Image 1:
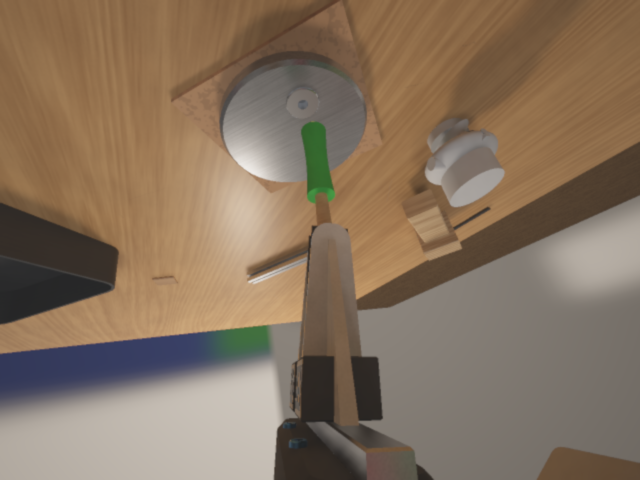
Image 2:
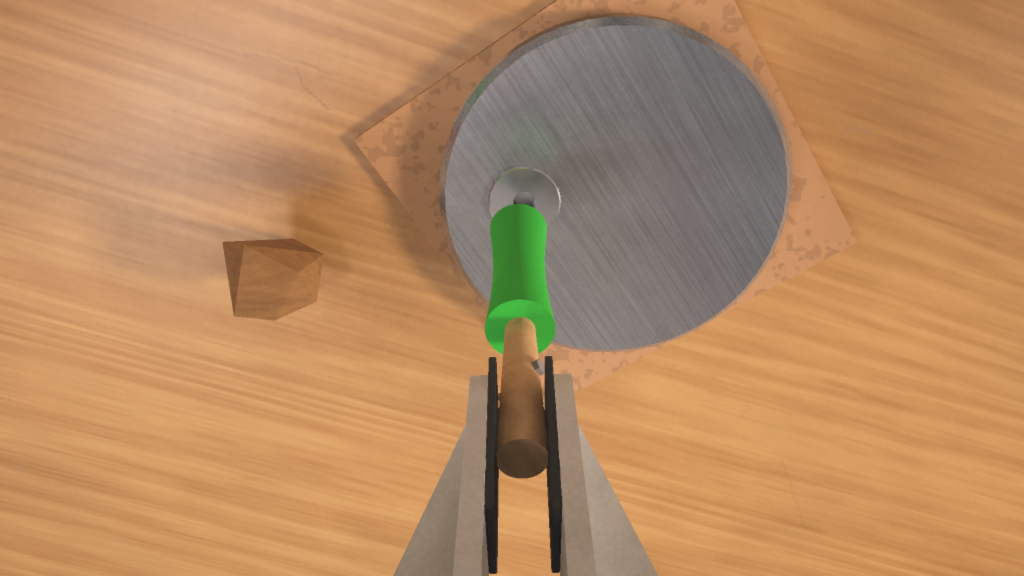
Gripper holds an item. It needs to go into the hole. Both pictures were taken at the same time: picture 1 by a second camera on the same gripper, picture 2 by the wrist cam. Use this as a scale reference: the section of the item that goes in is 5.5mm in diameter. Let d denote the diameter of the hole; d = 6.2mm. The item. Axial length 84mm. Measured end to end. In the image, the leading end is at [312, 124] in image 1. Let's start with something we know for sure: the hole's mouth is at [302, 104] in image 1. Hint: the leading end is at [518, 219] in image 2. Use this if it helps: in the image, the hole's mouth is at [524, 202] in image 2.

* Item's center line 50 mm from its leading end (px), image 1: [321, 198]
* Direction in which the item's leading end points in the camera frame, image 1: [-0.11, -0.90, 0.41]
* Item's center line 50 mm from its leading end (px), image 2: [520, 334]
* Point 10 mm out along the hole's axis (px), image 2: [524, 215]
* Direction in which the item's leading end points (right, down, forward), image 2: [-0.01, -0.52, 0.86]
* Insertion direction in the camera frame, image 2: [0.01, -0.43, 0.90]
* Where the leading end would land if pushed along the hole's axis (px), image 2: [519, 195]
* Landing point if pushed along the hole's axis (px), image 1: [306, 102]
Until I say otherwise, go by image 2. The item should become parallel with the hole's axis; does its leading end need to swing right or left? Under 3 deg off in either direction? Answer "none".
none
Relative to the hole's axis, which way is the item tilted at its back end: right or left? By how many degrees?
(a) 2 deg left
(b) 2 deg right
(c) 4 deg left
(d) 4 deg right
b
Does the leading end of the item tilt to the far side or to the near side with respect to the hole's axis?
Near side
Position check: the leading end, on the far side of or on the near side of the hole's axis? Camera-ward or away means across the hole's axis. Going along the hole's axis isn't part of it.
Near side
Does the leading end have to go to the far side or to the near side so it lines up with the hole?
Far side
